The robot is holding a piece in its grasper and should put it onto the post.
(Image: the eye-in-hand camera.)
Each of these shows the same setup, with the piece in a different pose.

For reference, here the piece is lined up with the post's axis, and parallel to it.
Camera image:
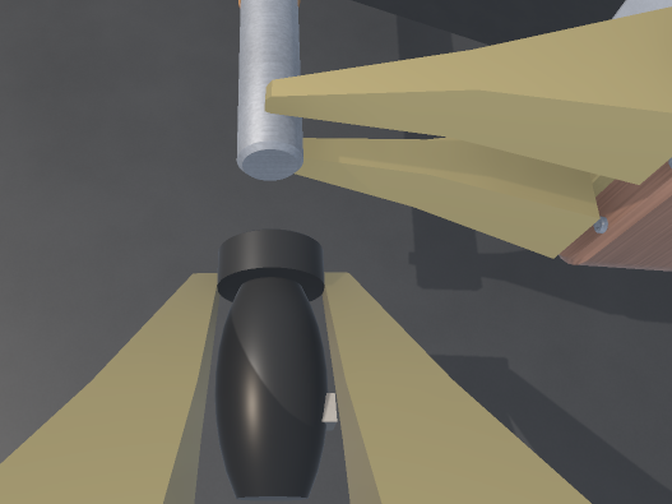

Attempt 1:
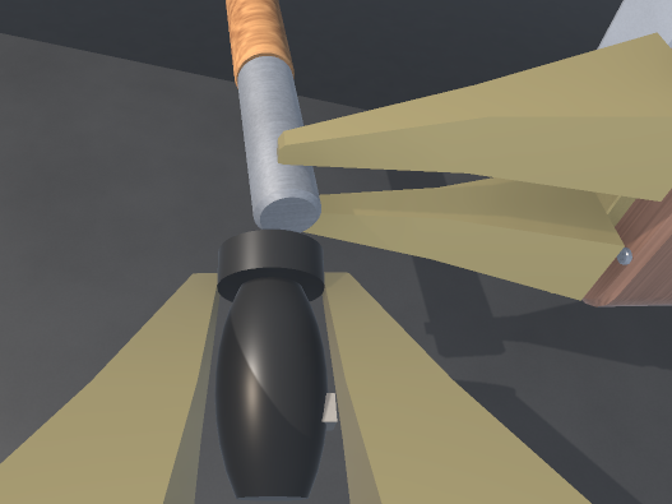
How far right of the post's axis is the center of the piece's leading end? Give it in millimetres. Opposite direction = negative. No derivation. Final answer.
-5.8
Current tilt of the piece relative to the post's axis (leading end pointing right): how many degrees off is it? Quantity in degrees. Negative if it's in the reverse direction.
7
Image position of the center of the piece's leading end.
(270, 252)
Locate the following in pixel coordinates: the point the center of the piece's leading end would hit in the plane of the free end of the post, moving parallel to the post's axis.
(266, 220)
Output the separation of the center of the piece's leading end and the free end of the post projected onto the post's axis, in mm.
10.8

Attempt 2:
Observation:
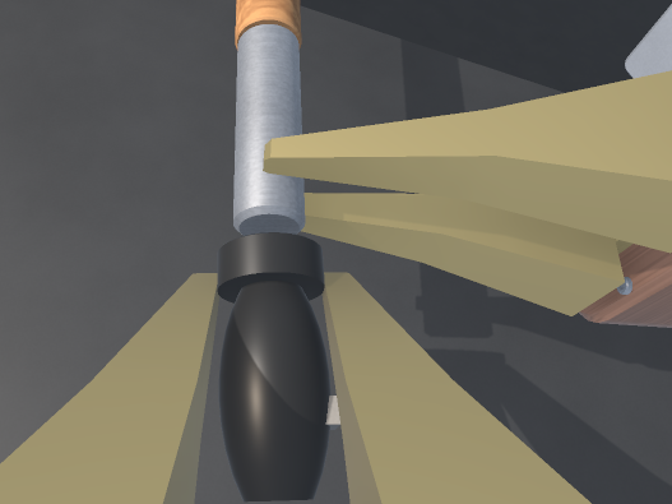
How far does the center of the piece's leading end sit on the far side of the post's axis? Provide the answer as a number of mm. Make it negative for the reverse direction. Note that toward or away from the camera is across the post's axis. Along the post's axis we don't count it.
3.0
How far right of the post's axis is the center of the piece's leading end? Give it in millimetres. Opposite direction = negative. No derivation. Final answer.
0.1
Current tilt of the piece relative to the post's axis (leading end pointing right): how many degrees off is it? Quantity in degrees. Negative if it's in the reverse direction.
-2
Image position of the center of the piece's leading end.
(269, 253)
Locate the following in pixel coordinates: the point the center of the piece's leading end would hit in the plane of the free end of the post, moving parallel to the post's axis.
(269, 234)
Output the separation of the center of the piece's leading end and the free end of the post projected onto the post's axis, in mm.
5.4

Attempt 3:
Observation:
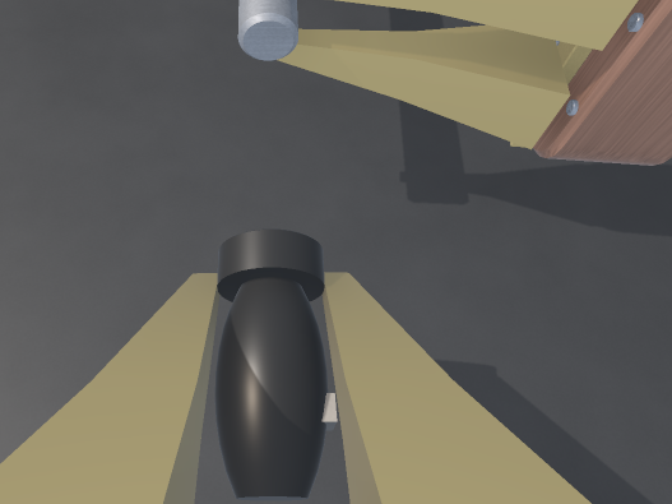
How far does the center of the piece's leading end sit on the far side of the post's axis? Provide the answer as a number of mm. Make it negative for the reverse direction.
5.9
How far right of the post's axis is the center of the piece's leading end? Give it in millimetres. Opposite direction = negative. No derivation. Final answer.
-0.1
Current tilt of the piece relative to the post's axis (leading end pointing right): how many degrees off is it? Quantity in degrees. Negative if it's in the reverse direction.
0
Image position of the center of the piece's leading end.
(270, 252)
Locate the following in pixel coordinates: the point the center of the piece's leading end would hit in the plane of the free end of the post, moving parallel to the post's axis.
(268, 56)
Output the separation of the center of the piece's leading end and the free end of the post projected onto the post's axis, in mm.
67.6

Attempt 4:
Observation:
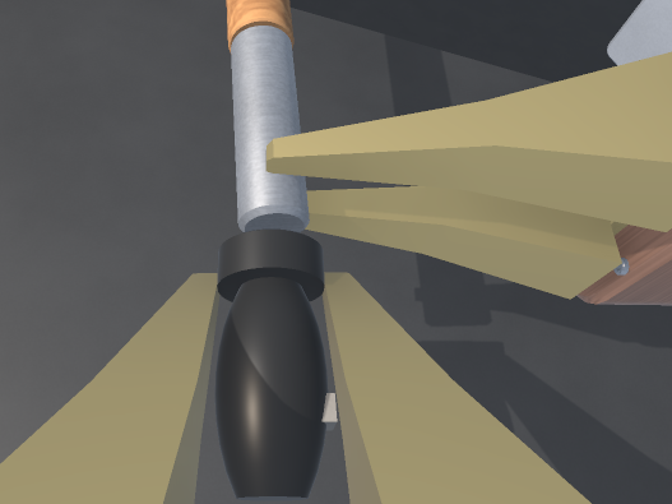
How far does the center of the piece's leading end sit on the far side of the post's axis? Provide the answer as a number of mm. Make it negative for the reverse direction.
1.9
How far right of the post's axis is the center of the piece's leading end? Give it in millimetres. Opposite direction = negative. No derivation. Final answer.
-1.3
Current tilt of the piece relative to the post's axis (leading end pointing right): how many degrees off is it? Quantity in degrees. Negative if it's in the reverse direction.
3
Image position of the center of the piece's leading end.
(270, 252)
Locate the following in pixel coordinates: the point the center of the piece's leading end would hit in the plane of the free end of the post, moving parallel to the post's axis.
(269, 231)
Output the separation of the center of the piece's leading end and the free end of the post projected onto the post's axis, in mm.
5.9

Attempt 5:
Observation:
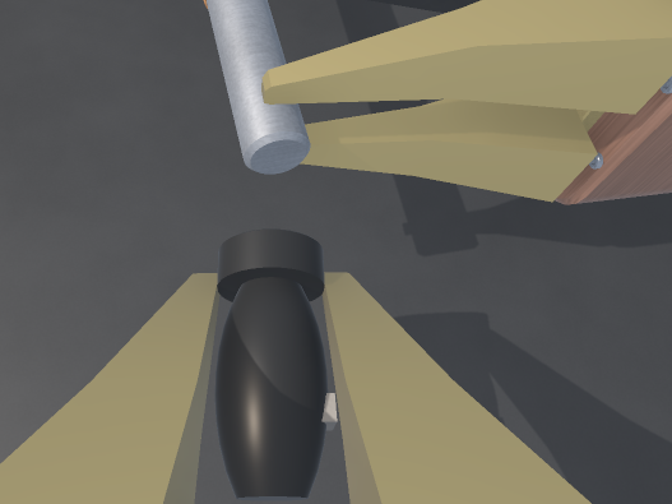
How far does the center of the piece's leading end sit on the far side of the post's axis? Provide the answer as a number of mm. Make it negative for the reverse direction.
3.4
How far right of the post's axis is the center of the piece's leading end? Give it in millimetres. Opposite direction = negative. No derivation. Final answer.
-7.8
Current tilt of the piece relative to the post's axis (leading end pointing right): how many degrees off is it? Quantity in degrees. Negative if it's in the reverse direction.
12
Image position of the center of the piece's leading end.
(270, 252)
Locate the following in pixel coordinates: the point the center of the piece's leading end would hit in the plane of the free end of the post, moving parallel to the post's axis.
(251, 172)
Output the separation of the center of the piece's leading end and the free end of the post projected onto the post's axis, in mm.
24.4

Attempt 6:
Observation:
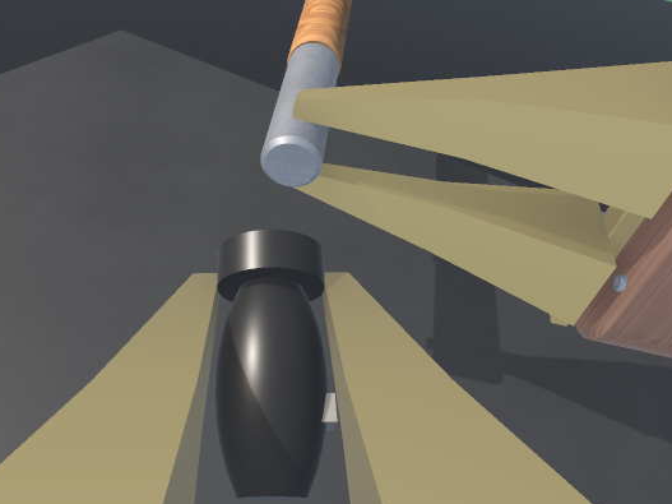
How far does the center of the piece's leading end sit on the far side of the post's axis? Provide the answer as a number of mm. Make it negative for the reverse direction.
2.1
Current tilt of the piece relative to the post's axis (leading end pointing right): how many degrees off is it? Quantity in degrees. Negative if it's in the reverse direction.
-12
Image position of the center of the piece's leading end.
(270, 252)
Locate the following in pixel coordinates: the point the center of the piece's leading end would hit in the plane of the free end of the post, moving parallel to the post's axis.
(289, 171)
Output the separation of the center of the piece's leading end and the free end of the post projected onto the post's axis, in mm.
34.0
